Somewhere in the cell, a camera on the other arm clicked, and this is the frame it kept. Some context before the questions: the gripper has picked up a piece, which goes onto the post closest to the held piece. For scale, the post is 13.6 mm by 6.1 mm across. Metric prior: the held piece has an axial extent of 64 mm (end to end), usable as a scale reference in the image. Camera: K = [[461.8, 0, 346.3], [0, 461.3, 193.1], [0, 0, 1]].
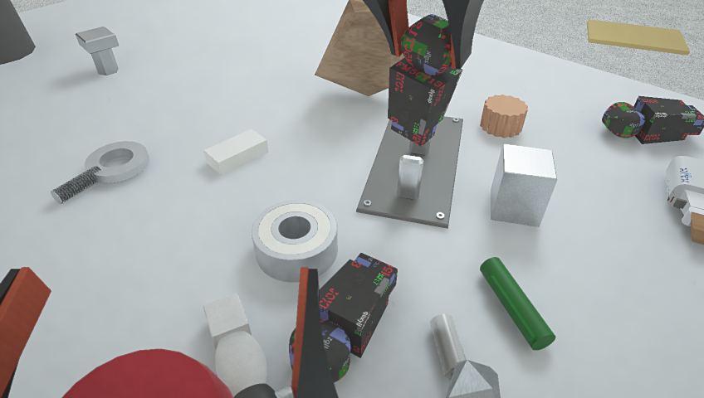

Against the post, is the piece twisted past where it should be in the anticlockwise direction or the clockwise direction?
clockwise

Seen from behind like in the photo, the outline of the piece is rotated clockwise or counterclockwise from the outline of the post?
clockwise

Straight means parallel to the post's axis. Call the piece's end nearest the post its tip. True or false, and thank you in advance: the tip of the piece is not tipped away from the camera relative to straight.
False

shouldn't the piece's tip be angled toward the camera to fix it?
yes

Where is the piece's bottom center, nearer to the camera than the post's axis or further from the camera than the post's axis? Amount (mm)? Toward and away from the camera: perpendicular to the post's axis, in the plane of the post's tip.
nearer, 0.7 mm

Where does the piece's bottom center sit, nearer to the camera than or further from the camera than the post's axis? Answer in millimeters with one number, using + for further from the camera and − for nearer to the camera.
-0.7

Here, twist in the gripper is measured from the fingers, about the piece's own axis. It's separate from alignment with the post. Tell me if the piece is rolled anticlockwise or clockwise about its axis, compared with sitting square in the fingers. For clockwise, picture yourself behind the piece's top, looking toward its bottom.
clockwise

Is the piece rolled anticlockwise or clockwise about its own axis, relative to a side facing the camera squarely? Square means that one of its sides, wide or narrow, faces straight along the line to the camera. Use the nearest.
clockwise
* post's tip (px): (412, 157)
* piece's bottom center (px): (412, 132)
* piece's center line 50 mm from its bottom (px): (430, 50)
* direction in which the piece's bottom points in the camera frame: [-0.06, 0.66, 0.75]
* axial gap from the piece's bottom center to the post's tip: 17.5 mm
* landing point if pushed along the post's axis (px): (409, 158)
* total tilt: 9 degrees
